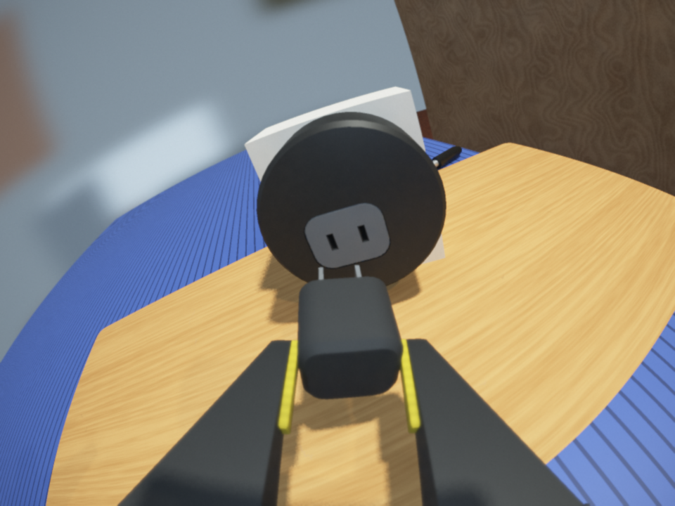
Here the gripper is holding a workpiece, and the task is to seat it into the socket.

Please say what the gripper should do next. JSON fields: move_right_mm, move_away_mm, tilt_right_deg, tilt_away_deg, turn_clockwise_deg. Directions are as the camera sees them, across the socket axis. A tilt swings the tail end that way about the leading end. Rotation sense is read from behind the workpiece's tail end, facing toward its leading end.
{"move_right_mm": 3.1, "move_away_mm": -5.3, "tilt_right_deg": -5, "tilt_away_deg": -1, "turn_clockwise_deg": -17}
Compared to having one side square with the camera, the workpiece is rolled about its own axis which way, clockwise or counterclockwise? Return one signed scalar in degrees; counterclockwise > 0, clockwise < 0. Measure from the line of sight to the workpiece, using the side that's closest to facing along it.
-4
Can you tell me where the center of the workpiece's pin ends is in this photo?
(339, 272)
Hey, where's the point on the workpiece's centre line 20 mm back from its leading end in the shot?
(343, 312)
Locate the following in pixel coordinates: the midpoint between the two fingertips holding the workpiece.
(348, 344)
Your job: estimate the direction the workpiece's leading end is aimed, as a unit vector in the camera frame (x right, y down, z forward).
[-0.08, -0.55, 0.83]
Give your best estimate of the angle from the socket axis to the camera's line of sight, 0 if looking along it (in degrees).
30
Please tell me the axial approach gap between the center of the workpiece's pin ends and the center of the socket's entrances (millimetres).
15.6
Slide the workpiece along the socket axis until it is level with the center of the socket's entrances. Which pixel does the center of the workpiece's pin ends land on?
(339, 249)
